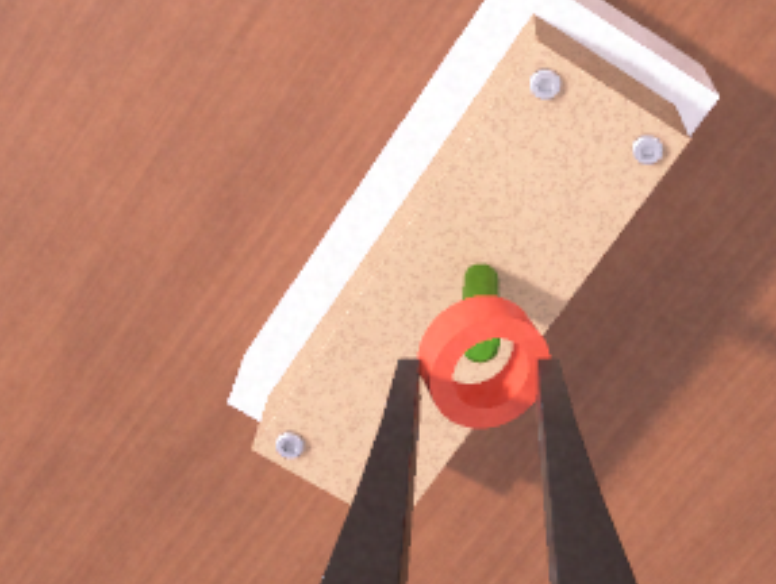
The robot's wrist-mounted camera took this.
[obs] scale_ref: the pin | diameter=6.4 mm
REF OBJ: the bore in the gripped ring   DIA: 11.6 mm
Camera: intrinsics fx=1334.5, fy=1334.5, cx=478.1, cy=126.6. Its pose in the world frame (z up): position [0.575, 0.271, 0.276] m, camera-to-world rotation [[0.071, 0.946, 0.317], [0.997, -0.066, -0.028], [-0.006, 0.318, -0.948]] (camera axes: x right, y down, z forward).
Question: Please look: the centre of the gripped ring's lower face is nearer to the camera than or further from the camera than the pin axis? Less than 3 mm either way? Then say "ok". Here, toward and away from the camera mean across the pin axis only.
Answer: nearer
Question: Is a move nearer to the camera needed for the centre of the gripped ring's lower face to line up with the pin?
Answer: no
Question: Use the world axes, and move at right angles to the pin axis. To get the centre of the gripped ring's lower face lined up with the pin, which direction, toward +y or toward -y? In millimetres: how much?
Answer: 0.0 mm
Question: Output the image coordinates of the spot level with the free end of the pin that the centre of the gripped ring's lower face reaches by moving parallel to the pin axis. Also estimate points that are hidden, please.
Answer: [476, 305]
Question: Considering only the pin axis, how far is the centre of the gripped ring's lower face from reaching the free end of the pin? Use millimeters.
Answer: 14.9 mm
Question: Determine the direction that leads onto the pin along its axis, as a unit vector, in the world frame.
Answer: [0.00, 0.00, -1.00]
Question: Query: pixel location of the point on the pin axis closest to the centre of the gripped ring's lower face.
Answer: [479, 395]
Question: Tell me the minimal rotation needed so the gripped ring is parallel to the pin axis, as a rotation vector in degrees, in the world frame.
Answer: [18, -4, 0]
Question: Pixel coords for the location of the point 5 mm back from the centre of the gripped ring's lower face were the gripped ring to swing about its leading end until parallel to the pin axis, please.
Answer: [475, 365]
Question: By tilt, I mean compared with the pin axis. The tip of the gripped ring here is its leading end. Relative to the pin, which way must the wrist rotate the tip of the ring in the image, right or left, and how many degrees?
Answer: Right, 18 degrees
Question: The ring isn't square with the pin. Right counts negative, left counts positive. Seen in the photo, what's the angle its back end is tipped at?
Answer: -18°
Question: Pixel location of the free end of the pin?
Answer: [480, 348]
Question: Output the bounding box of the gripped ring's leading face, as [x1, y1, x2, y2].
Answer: [417, 294, 533, 403]
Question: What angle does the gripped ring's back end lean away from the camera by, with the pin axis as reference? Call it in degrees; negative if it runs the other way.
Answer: 3
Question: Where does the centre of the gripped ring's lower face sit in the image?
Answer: [476, 349]
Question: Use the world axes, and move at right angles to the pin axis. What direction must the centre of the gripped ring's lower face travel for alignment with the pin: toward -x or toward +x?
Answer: +x
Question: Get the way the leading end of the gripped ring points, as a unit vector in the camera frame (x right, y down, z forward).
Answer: [-0.31, -0.35, 0.89]
